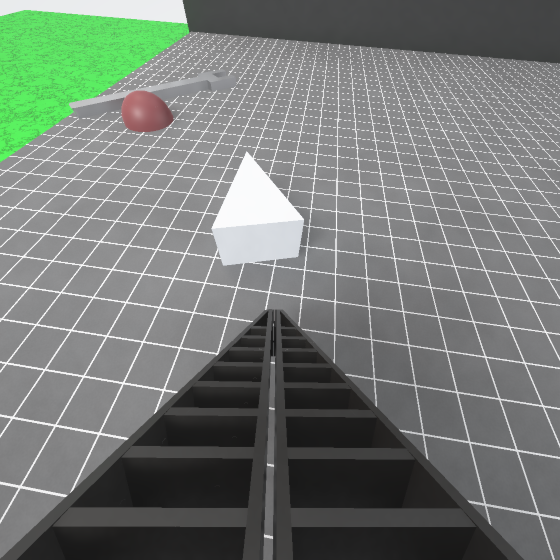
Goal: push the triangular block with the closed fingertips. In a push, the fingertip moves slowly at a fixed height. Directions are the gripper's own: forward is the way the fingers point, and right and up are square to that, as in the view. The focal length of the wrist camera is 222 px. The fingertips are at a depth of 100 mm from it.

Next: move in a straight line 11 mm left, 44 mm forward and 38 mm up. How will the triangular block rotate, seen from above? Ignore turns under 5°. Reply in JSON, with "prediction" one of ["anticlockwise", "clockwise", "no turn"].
{"prediction": "no turn"}

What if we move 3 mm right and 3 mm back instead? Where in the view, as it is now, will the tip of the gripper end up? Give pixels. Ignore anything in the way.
(279, 325)

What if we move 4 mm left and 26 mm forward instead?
(266, 300)

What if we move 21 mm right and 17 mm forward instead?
(315, 308)
